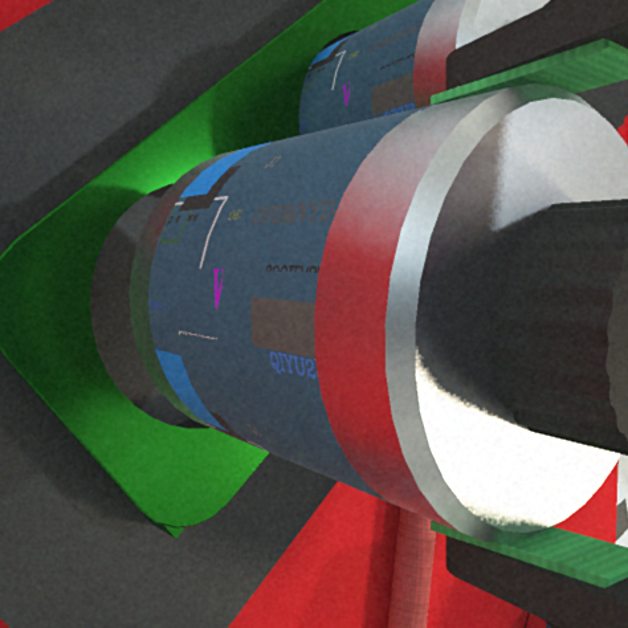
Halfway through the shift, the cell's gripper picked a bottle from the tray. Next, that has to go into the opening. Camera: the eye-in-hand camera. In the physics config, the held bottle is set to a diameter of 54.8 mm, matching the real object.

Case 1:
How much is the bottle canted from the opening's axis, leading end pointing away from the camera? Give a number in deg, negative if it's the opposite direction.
0

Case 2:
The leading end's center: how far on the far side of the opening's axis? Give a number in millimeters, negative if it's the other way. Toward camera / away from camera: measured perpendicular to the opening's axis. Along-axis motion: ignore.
-4.7

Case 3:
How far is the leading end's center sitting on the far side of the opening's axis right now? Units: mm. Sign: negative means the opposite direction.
-4.7

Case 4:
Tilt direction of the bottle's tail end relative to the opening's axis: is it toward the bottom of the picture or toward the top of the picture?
Down

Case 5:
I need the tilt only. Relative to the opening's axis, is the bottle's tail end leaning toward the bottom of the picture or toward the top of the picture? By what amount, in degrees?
Down, 4°
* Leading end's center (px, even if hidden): [250, 292]
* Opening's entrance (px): [206, 304]
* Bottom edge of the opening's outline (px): [210, 427]
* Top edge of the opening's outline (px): [202, 181]
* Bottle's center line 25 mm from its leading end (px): [339, 300]
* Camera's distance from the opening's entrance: 15.1 cm
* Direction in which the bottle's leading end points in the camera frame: [-0.54, -0.08, 0.84]

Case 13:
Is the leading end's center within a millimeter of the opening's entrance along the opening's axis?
No
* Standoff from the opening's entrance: 24.0 mm
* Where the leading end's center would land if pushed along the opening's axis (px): [188, 295]
